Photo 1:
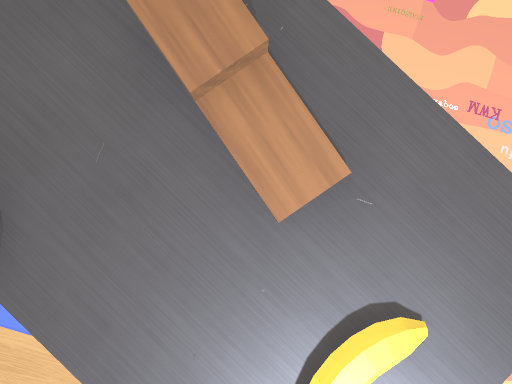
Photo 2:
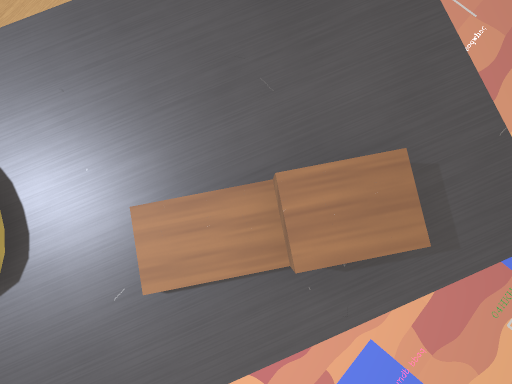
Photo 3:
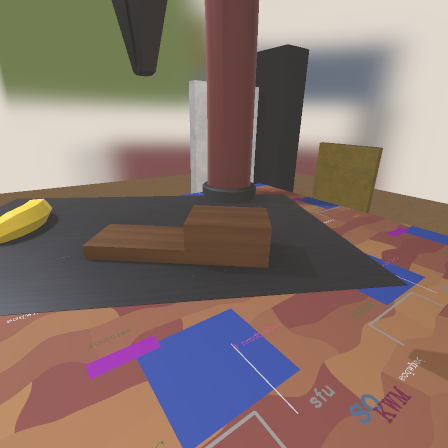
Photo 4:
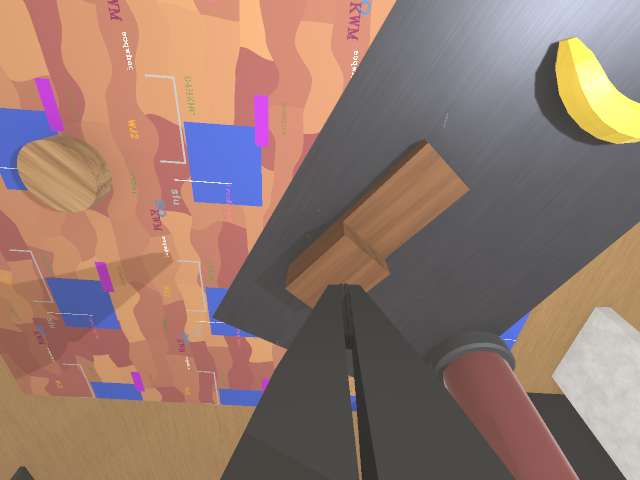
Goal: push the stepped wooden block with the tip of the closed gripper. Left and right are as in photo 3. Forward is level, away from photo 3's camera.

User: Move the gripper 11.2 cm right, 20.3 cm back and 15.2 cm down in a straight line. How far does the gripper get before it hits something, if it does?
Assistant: About 23.3 cm
